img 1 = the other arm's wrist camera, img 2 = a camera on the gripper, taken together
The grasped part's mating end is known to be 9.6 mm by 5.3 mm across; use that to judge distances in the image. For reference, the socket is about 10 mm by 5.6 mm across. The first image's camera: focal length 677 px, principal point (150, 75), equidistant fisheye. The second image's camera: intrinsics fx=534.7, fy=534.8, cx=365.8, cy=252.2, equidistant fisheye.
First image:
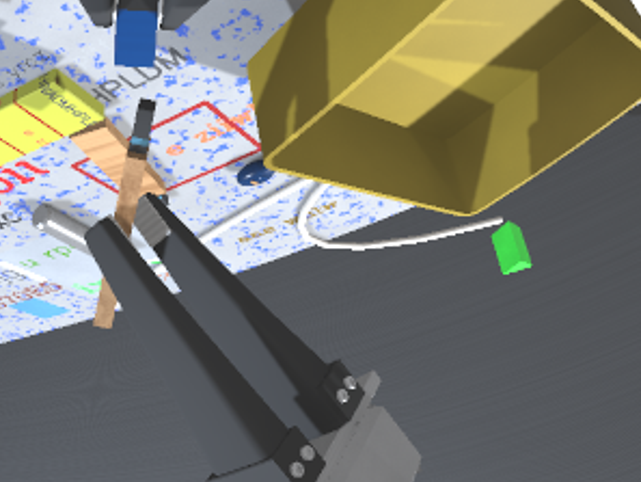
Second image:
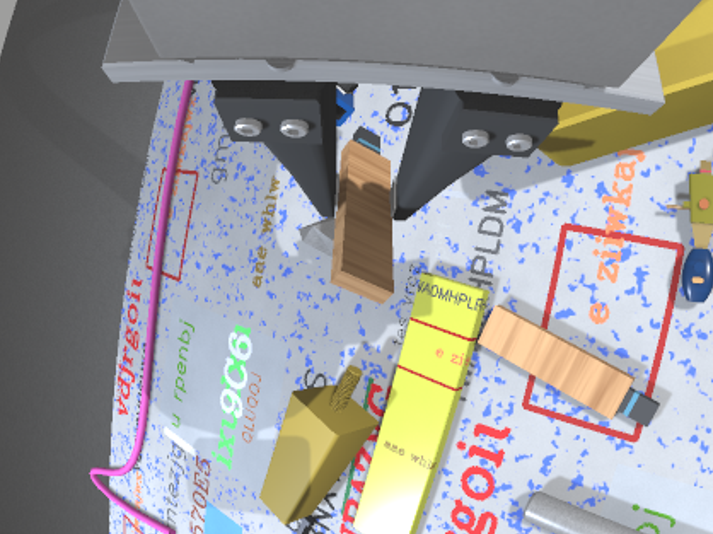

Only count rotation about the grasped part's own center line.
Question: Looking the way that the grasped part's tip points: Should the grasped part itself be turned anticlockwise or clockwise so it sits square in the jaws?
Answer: anticlockwise

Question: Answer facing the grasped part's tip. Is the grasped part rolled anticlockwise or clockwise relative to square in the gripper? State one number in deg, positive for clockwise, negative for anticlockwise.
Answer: -29.0

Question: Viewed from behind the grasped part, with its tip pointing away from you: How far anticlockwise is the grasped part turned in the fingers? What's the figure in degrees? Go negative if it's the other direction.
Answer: -29.0

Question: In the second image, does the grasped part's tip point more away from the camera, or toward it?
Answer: away

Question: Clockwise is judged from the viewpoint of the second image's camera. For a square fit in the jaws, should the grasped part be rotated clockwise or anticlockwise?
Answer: anticlockwise
